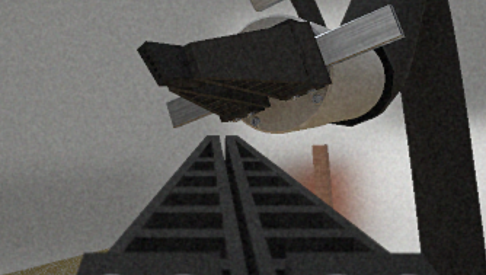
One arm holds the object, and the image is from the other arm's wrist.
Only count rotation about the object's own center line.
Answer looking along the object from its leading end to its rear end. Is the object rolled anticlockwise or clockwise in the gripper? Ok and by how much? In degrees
15° anticlockwise

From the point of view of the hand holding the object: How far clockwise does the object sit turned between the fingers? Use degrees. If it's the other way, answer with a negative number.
15

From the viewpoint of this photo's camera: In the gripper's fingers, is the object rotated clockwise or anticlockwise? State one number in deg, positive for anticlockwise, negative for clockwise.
15
